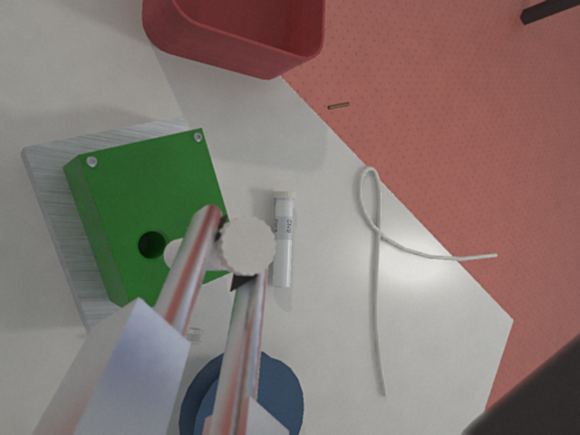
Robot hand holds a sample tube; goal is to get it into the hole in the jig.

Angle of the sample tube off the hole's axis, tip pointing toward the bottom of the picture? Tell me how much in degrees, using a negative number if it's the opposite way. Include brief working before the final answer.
Tip at x=179, y=255
50 mm back along its center line: x=209, y=250
If it were straight, that would be at x=219, y=260
The difference has a component of 8.7 px toward the top of the picture
At about 2.25 px/mm, that's 8.7 / 2.25 = 3.9 mm
Its rear end leans asin(3.9 / 50) = 4° that way, so its tip points toward the bottom of the picture
Answer: 4
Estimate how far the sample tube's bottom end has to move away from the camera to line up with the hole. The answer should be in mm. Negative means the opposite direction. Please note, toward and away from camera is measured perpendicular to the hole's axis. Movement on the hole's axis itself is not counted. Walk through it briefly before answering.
Tip at x=179, y=255, hole at x=153, y=245
Gap along the axis ≈ 44.3 mm
Pushed straight in, it lands at x=153, y=251
Its miss has a component of 1.6 px further from the camera
Scale that way ≈ 1.59 px/mm
Offset = 1.6 / 1.59 = 1.0 mm
Answer: -1.0
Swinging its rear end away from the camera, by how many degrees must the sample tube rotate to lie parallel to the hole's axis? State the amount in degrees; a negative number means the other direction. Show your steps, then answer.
Tip at x=179, y=255
50 mm back along its center line: x=209, y=250
If it were straight, that would be at x=219, y=260
The difference has a component of 10.7 px nearer to the camera
At about 2.04 px/mm, that's 10.7 / 2.04 = 5.2 mm
Its rear end leans asin(5.2 / 50) = 6° that way, so its tip points further from the camera
Answer: 6
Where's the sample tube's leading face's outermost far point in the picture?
x=193, y=256
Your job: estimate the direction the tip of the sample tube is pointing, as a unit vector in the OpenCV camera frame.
[-0.49, 0.11, 0.87]
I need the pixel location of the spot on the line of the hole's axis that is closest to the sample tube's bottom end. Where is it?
x=178, y=247
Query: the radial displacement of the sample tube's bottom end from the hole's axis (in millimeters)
4.0 mm
